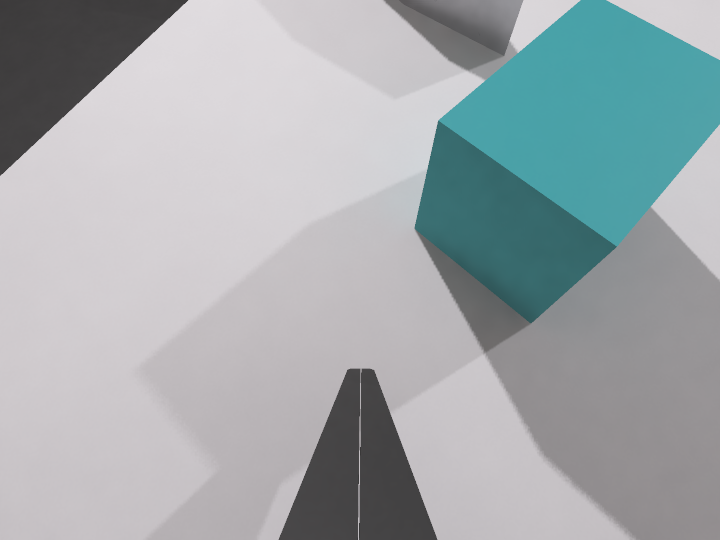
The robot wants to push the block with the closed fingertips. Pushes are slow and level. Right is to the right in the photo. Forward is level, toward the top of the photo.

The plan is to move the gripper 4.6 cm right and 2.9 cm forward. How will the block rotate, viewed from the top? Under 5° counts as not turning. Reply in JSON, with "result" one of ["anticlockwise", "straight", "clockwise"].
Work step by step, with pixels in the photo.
The push goes from (360, 375) to (536, 262).
In the photo, it goes mostly right.
The center of mass is at (559, 165). Projected to the push's height, it's at (545, 187).
The push's line passes below the center of mass.
Pushing right, below the center of mass, turns it counterclockwise.
Answer: {"result": "anticlockwise"}
